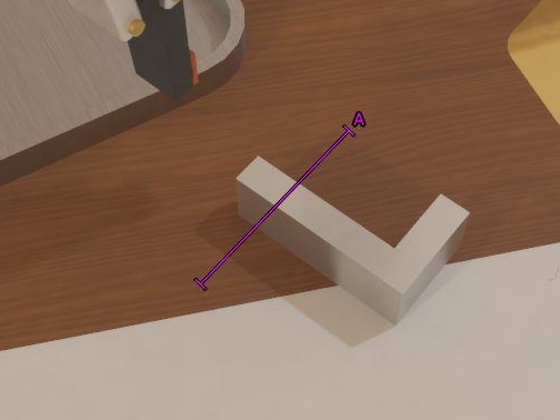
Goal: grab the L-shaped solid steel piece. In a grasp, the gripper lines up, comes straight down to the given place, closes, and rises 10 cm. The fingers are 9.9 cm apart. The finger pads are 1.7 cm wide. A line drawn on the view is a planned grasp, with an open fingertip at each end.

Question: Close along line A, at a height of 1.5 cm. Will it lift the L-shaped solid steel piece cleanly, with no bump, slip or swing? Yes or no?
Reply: Yes
